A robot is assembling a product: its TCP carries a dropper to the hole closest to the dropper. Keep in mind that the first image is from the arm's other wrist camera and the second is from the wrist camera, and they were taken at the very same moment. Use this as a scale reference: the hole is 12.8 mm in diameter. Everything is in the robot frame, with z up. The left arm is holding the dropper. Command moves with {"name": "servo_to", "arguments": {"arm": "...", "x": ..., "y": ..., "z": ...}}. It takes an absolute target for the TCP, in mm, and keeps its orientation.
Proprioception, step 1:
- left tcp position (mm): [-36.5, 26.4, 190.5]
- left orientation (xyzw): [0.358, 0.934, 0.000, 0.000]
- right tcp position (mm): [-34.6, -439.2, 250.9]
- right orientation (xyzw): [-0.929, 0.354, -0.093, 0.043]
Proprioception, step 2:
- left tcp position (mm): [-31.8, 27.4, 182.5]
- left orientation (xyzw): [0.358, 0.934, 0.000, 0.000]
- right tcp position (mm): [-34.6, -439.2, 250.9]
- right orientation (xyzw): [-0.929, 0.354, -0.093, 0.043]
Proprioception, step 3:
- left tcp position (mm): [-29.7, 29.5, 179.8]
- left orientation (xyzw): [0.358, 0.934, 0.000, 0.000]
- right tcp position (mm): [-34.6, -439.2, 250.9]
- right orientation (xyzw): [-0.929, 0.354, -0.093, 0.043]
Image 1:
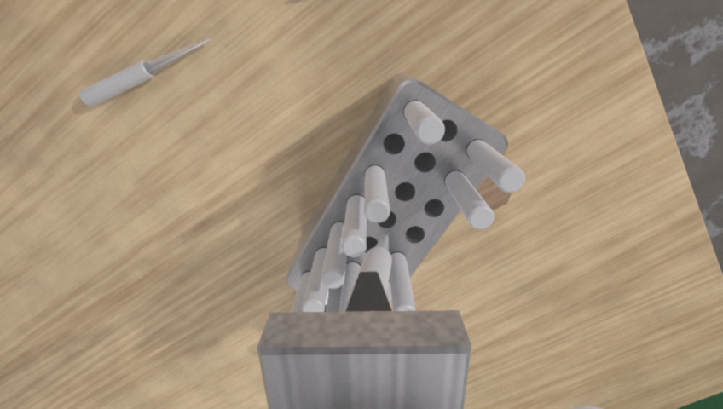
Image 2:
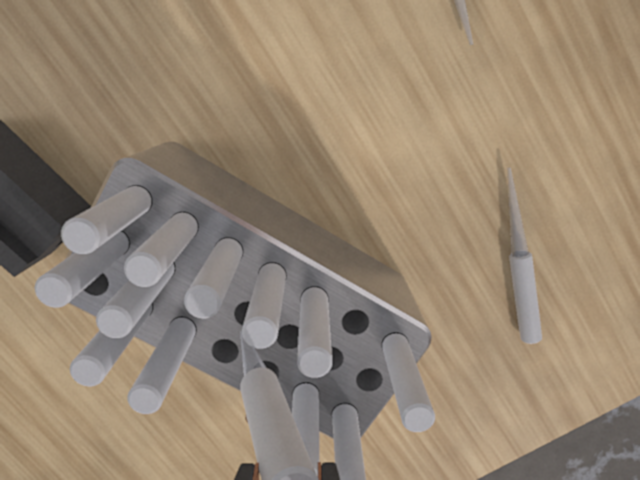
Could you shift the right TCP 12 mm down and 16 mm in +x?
{"name": "servo_to", "arguments": {"arm": "right", "x": -18.6, "y": -439.2, "z": 238.9}}

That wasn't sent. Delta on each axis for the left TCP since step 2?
[2.1, 2.1, -2.7]

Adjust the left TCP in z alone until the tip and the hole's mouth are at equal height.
{"name": "servo_to", "arguments": {"arm": "left", "x": -29.7, "y": 29.5, "z": 160.8}}

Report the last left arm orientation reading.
[0.358, 0.934, 0.000, 0.000]
